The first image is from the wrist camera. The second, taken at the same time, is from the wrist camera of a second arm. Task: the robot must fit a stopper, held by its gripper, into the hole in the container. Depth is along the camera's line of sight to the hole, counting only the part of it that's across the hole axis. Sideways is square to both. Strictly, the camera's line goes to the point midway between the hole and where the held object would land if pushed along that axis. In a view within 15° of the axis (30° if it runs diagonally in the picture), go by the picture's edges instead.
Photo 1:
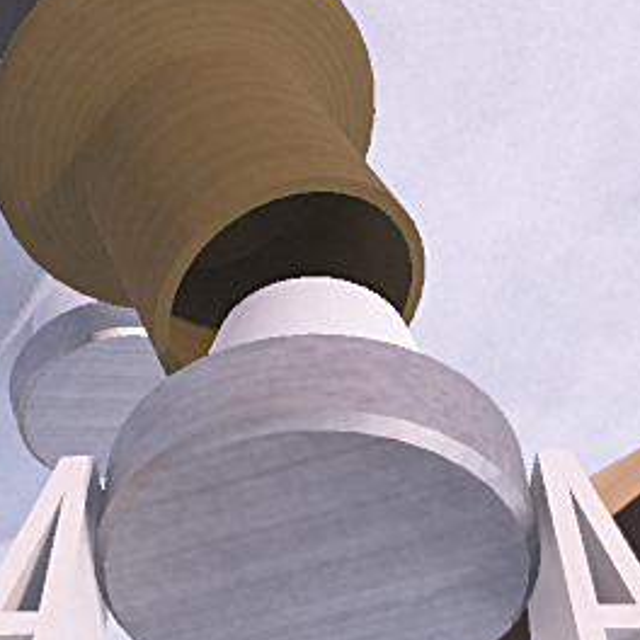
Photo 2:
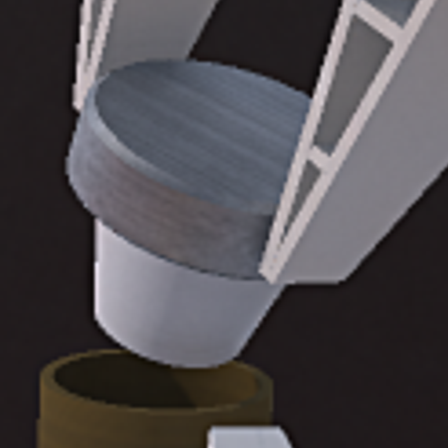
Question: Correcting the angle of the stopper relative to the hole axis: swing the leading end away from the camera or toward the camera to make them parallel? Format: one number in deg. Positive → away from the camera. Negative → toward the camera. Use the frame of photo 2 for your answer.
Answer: -17
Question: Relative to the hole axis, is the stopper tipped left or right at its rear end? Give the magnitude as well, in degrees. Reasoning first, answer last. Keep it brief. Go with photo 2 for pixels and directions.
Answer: Leading end at [168, 323]
20 mm back along its center line: [213, 185]
If it were straight, that would be at [176, 164]
The difference has a component of 37.6 px right
At about 8.39 px/mm, that's 37.6 / 8.39 = 4.5 mm
Its rear end leans asin(4.5 / 20) = 13° that way, so its leading end points left
Answer: Right, 13 degrees
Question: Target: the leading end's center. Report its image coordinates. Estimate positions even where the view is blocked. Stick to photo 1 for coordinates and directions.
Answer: [313, 358]
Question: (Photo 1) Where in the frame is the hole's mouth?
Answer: [294, 306]
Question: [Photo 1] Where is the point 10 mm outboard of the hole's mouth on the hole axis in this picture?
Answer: [332, 366]
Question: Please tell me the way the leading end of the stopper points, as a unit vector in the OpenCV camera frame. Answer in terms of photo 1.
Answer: [0.01, -0.68, 0.73]
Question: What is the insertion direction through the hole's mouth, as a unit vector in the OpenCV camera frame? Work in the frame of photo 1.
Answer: [-0.35, -0.64, 0.68]
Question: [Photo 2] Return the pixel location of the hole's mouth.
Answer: [156, 379]
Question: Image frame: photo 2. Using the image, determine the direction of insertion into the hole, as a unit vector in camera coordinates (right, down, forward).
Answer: [-0.01, 0.96, 0.29]
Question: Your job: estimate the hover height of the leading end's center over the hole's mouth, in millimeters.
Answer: 7.4 mm
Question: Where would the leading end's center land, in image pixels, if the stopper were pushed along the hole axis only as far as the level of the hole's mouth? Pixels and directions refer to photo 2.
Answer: [165, 380]
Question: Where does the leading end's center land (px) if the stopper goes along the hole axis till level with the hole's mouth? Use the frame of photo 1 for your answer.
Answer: [286, 314]
